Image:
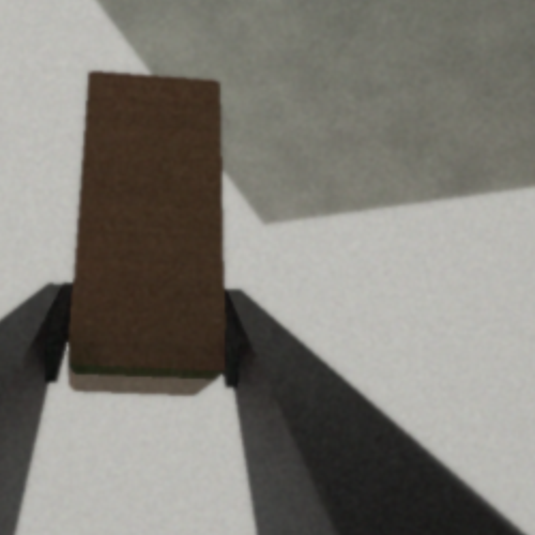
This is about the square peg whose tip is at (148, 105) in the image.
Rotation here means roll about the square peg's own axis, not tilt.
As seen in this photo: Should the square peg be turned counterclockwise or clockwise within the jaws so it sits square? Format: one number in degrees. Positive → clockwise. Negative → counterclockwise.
-5

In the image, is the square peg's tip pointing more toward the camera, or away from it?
Away

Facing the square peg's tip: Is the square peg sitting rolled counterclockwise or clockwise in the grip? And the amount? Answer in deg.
5° counterclockwise
